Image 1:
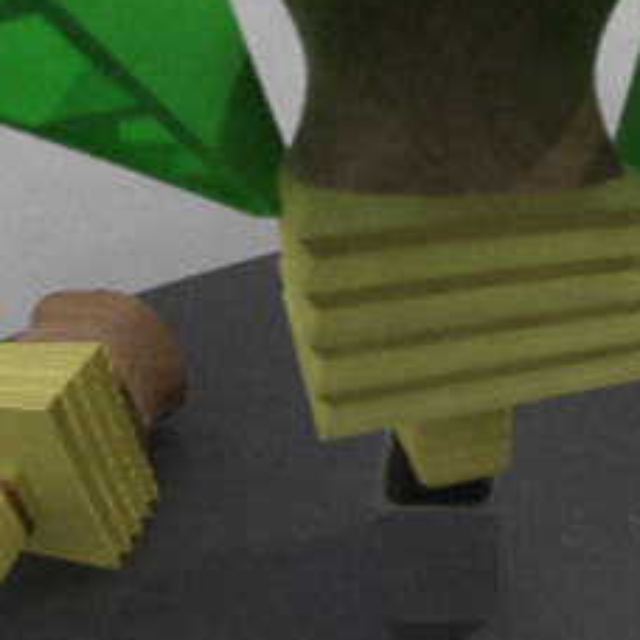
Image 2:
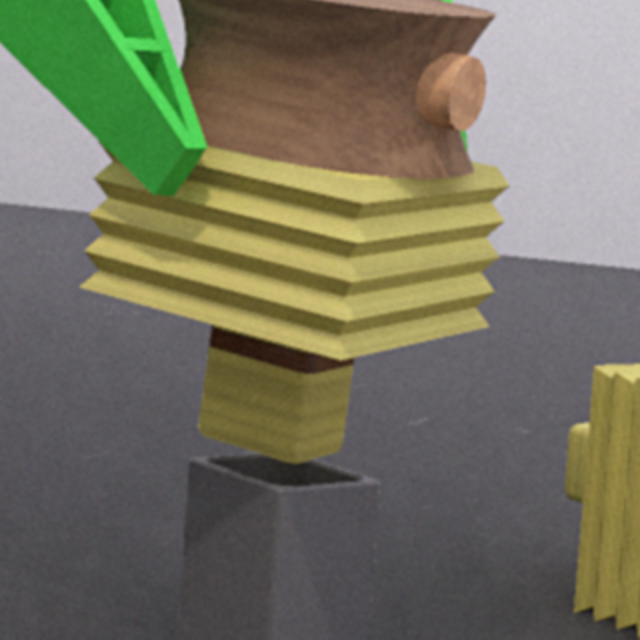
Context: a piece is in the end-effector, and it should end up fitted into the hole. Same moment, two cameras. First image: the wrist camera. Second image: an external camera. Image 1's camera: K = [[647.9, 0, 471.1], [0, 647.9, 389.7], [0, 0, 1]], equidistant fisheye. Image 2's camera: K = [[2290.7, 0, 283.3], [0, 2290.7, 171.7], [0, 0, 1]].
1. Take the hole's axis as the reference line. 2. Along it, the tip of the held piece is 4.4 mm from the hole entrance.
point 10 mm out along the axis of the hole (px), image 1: (437, 415)
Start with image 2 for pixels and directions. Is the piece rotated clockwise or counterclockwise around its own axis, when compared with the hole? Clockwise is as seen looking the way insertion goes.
counterclockwise
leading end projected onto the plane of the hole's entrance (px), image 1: (449, 465)
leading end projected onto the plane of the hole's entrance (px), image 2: (267, 467)
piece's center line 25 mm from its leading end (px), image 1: (446, 317)
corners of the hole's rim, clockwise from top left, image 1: (395, 417), (487, 417), (490, 503), (383, 502)
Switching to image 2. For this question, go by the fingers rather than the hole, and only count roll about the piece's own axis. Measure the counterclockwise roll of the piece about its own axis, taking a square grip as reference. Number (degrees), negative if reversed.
+20
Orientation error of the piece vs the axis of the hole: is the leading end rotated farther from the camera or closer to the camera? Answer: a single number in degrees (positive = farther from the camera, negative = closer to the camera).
+4
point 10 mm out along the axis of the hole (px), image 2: (288, 410)
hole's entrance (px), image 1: (439, 457)
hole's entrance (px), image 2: (283, 469)
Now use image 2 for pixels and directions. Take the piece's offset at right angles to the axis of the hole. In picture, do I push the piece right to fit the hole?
Yes
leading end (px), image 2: (269, 442)
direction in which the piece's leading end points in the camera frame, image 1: [0.00, 0.87, 0.50]
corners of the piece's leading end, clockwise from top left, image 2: (195, 433), (245, 421), (342, 450), (294, 464)
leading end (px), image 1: (448, 447)
